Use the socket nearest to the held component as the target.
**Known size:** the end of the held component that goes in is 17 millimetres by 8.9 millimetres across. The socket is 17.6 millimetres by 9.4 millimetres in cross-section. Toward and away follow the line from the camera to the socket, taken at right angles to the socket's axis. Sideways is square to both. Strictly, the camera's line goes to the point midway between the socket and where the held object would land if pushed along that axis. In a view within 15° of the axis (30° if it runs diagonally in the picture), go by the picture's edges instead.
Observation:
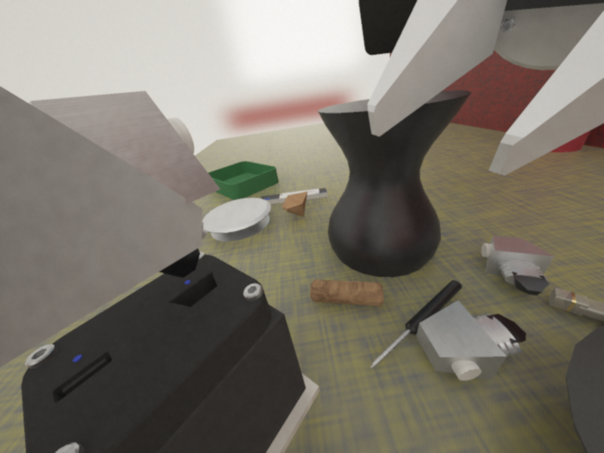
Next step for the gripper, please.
It's lined up and straight, so guide it straight in.
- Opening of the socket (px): (197, 290)
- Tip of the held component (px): (187, 271)
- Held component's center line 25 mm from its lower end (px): (152, 210)
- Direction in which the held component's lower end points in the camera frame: [0.13, 0.84, 0.52]
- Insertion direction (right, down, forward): [0.13, 0.84, 0.52]
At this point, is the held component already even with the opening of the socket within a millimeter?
No
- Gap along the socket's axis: 9.8 mm
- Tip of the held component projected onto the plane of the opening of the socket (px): (197, 290)
